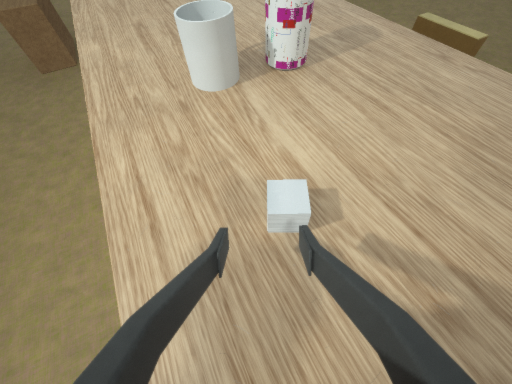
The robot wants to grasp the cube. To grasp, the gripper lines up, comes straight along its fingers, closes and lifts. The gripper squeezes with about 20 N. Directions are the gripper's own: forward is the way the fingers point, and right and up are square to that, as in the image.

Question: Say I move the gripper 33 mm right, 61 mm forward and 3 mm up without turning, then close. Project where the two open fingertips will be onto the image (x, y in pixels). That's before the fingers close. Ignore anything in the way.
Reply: (273, 203) and (324, 201)

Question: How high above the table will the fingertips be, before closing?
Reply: 19 mm

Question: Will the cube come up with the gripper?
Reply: No
